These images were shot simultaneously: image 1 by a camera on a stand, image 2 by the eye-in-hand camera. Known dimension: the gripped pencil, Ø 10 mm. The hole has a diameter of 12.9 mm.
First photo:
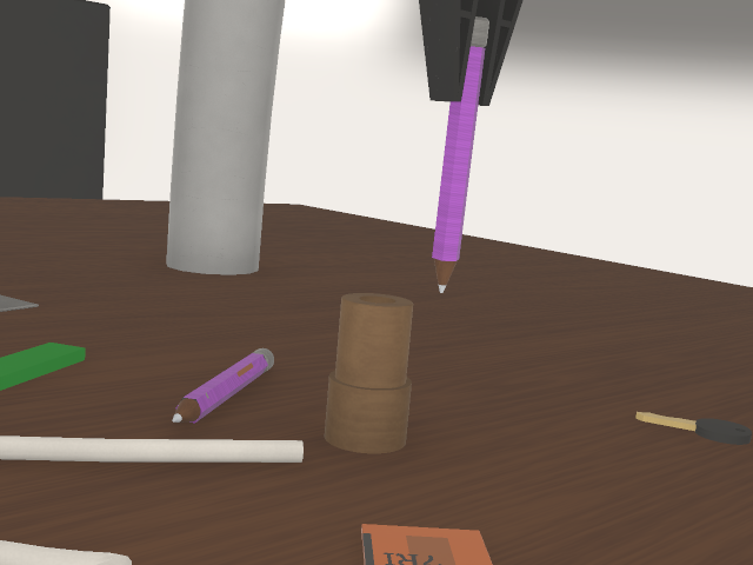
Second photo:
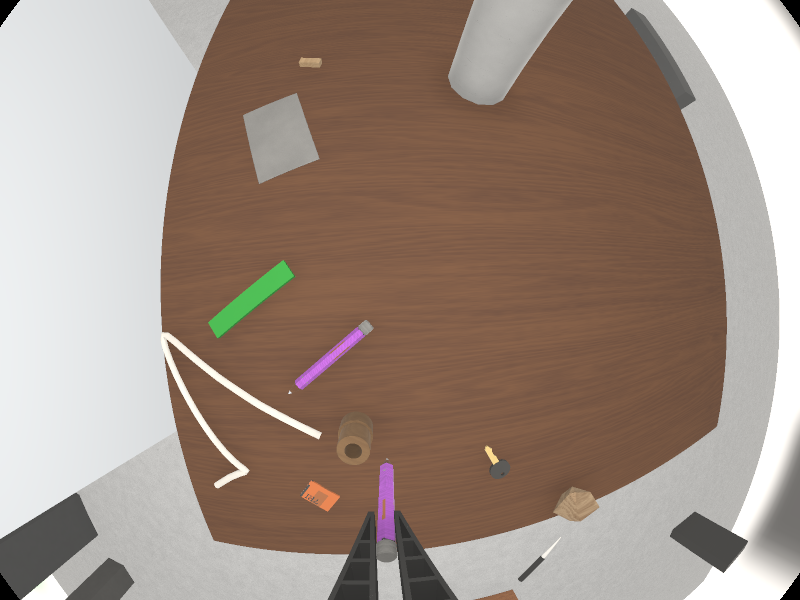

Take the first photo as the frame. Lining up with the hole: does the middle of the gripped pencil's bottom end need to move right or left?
left

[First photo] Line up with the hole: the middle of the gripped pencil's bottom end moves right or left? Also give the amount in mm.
left, 21.9 mm

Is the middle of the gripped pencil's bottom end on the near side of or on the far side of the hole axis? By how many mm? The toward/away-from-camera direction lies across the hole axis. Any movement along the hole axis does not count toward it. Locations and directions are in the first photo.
far side, 11.9 mm

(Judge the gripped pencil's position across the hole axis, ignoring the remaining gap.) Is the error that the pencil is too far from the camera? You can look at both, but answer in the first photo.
Yes

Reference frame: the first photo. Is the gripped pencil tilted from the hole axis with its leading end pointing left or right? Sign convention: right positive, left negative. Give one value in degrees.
-1

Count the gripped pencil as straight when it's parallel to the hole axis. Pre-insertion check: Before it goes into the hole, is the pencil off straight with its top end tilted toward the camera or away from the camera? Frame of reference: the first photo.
Its top end is tilted 5° toward the camera.

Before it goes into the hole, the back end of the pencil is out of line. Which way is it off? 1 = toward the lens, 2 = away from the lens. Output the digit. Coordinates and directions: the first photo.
1

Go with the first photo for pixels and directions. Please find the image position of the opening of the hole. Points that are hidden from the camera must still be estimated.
[377, 299]

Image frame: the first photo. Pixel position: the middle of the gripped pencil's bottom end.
[441, 292]

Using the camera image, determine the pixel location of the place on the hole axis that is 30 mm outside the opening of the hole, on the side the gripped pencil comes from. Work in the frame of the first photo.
[385, 212]

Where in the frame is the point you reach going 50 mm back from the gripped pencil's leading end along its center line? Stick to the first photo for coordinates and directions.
[458, 151]

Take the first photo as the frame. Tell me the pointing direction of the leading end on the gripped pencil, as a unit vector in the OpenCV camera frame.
[-0.10, 0.96, 0.24]

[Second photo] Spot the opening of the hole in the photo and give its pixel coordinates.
[353, 451]

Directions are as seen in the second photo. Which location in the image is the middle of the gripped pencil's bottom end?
[386, 458]

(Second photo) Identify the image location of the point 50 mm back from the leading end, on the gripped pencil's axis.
[386, 502]

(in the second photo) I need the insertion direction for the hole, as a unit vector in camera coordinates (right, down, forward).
[-0.08, 0.04, 1.00]

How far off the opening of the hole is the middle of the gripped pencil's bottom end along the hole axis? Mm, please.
2.5 mm

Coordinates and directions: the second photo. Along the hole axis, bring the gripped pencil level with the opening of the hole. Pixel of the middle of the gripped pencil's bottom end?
[386, 457]

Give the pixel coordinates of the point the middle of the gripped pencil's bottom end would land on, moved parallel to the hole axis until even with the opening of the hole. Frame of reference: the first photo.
[440, 299]
